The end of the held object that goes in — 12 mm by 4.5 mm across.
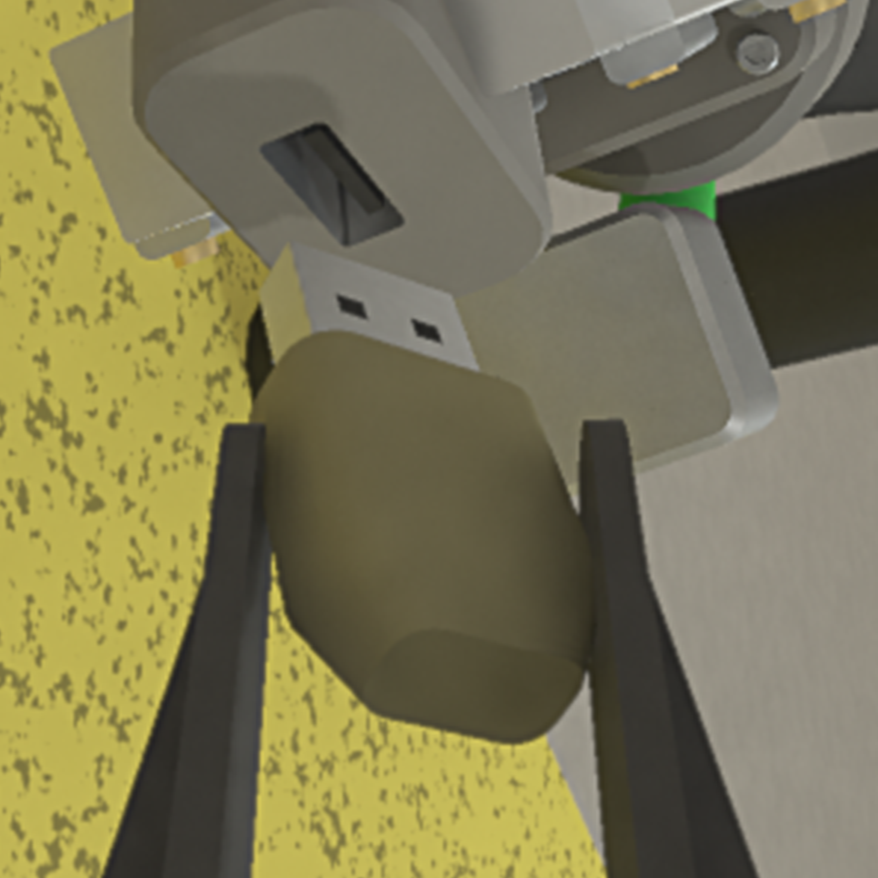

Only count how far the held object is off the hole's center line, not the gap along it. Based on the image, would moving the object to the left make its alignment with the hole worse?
No

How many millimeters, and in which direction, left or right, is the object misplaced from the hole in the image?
0.8 mm, right

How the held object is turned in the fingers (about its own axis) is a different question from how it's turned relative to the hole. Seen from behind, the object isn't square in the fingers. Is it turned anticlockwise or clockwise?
clockwise

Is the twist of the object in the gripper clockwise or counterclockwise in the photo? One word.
clockwise

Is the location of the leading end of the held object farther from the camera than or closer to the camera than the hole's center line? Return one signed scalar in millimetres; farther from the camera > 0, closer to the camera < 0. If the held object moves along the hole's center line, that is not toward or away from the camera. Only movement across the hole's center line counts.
-3.2

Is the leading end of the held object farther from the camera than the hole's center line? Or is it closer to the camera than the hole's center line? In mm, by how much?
3.2 mm closer

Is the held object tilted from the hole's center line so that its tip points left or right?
Left

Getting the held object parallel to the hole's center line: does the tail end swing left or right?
Left

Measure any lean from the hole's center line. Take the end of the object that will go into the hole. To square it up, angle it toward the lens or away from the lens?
Toward the lens

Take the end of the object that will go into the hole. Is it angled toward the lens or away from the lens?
Away from the lens

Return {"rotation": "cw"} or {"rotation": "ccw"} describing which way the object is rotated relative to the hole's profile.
{"rotation": "ccw"}

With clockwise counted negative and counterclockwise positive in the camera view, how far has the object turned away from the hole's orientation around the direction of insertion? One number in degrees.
+32°

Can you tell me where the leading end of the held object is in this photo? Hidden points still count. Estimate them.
(356, 293)

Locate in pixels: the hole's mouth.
(334, 186)

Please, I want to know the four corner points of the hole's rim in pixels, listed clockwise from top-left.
(255, 147), (323, 119), (408, 223), (344, 249)

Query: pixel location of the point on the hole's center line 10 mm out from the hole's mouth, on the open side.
(343, 300)

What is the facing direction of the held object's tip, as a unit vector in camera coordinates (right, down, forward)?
[-0.21, -0.53, 0.82]

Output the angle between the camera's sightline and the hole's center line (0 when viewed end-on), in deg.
49

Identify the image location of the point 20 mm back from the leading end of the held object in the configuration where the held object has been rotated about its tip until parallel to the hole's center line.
(380, 571)

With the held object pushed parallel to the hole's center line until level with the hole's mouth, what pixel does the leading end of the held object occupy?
(343, 154)

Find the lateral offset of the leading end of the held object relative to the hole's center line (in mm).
3.3
